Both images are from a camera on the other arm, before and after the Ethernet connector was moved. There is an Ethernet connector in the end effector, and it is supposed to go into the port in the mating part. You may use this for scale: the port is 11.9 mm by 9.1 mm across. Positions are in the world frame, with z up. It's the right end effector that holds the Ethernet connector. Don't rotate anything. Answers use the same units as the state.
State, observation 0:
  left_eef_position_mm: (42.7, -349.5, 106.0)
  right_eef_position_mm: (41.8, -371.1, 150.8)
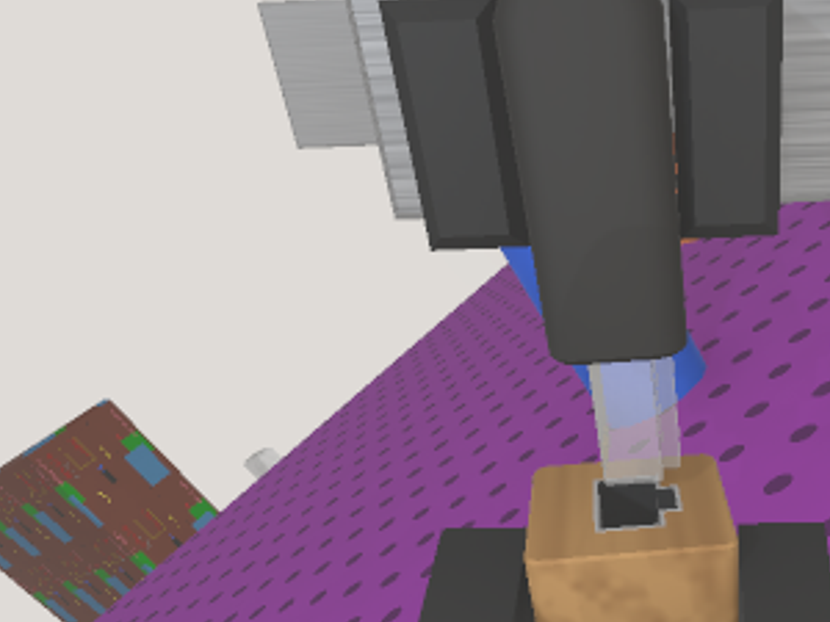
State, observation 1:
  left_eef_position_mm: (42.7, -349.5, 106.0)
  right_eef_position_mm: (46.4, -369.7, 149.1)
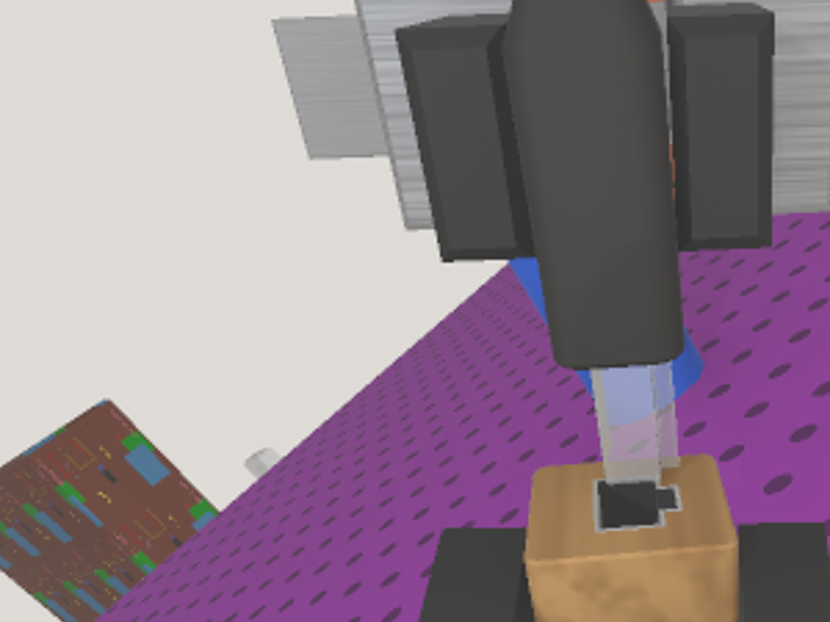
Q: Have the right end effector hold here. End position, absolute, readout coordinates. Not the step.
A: (46.4, -369.7, 149.1)
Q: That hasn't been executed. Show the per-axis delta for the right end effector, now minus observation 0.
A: (4.6, 1.4, -1.7)
